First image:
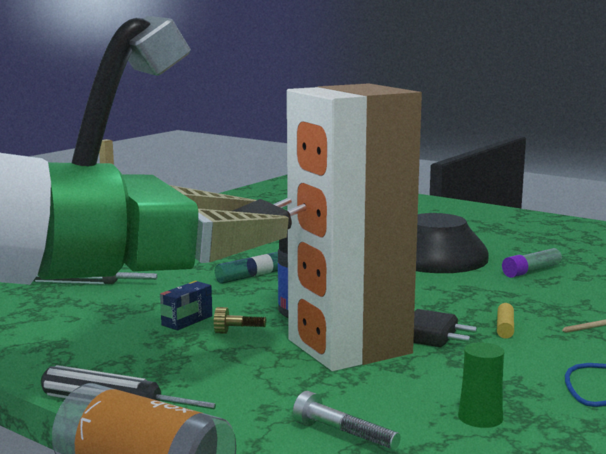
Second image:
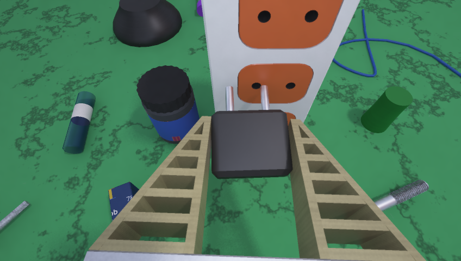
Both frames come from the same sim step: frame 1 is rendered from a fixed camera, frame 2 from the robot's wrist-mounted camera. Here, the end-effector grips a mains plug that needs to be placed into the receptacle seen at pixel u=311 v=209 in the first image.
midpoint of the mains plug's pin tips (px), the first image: (297, 203)
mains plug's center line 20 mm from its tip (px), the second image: (248, 121)
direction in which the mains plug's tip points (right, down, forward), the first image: [0.83, -0.37, 0.42]
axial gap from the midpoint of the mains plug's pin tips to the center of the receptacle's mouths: 1.9 mm
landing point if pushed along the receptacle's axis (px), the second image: (246, 84)
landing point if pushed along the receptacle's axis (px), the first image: (300, 203)

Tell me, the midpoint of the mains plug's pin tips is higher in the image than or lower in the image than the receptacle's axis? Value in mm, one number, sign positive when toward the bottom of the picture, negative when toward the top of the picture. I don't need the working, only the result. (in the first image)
-5.4

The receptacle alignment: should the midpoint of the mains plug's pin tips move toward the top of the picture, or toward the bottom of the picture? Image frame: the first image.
down
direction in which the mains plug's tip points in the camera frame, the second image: [-0.03, -0.95, 0.30]

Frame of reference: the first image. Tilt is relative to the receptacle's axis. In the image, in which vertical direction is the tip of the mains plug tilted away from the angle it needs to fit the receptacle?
Up

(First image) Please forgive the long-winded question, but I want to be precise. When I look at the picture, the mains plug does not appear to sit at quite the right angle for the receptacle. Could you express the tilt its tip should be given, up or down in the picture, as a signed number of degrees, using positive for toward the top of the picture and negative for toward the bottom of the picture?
-15°
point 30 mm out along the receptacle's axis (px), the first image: (270, 215)
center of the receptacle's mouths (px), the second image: (273, 85)
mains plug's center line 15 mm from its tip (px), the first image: (278, 211)
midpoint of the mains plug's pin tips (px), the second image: (246, 86)

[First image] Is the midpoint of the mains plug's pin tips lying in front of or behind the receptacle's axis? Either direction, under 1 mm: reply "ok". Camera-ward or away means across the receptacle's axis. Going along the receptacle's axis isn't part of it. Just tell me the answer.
behind

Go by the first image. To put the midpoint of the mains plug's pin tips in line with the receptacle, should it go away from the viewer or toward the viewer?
toward
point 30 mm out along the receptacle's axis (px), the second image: (278, 131)
